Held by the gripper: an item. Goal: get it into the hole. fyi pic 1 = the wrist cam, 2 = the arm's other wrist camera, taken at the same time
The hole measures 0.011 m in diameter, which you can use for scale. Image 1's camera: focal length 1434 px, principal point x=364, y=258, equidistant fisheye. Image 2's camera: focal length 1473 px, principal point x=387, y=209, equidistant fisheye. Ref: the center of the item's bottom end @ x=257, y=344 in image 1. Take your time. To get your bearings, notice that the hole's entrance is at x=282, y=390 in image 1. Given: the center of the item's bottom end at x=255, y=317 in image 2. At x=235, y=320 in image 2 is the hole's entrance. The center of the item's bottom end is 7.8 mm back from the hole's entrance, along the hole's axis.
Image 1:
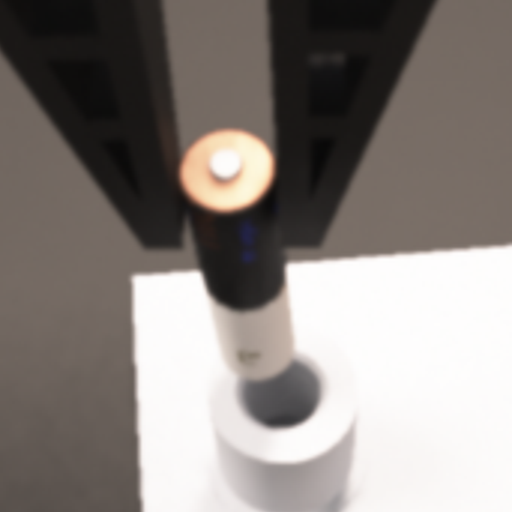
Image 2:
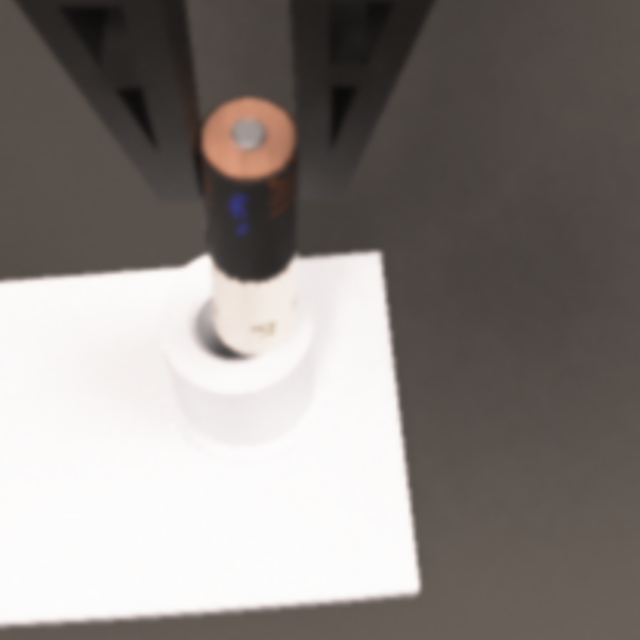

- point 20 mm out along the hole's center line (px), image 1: x=278, y=325
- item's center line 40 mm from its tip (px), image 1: x=230, y=188
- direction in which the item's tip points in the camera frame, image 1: [0.01, 0.47, 0.88]
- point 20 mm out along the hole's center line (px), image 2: x=224, y=253
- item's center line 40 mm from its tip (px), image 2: x=249, y=157
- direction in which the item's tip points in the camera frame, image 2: [-0.06, 0.48, 0.87]
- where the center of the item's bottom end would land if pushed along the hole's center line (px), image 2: x=258, y=341
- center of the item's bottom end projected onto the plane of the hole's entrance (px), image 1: x=259, y=369
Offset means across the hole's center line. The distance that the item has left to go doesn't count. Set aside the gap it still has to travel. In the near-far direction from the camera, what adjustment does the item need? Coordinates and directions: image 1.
Move it nearer the camera.
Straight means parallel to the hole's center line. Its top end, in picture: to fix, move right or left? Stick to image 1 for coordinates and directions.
right
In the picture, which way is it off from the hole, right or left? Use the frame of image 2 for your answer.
right
